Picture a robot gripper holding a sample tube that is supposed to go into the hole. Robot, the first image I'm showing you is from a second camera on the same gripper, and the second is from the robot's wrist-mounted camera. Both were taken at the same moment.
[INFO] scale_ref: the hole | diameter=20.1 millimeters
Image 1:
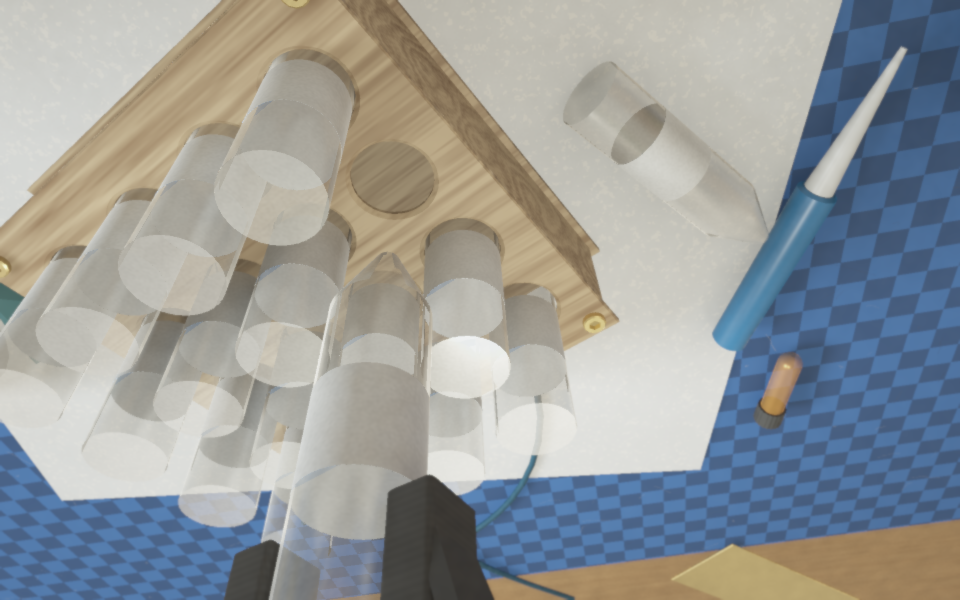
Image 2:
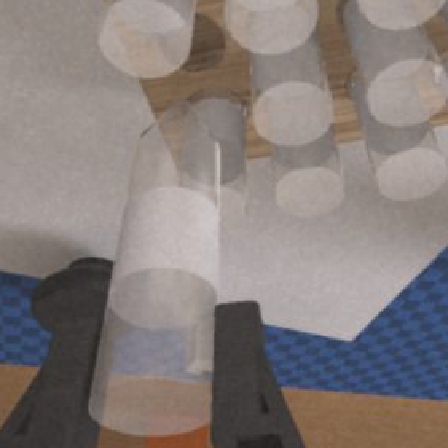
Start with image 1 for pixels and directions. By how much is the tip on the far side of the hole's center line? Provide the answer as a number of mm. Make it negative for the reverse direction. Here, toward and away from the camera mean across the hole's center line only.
0.1
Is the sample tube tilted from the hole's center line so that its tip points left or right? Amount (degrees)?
right, 1°
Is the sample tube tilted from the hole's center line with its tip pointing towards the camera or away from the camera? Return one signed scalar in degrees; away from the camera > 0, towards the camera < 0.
-1
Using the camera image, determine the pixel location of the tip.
[388, 261]
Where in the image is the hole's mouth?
[392, 181]
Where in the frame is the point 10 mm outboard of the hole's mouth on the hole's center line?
[389, 203]
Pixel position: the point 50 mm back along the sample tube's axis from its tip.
[363, 464]
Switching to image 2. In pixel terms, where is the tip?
[182, 107]
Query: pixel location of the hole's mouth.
[192, 45]
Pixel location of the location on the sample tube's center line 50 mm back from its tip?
[167, 269]
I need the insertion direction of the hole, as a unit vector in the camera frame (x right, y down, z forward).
[-0.04, -0.65, 0.76]
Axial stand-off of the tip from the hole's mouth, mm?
31.1 mm
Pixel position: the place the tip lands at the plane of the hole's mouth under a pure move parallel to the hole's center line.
[189, 43]
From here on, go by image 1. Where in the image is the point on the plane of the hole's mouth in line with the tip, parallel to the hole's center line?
[396, 182]
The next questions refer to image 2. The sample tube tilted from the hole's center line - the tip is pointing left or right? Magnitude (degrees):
left, 1°
